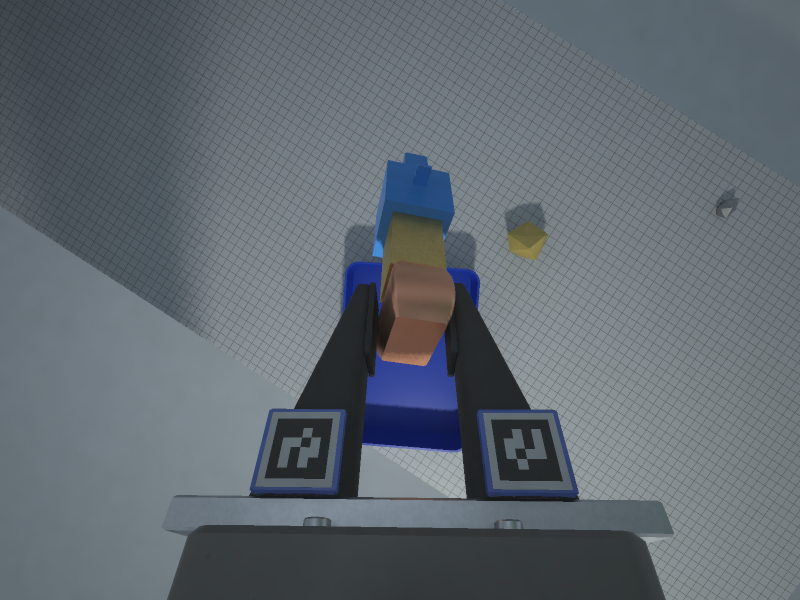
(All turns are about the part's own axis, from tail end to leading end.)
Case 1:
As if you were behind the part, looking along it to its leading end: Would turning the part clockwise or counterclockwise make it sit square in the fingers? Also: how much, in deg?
counterclockwise, 14 degrees
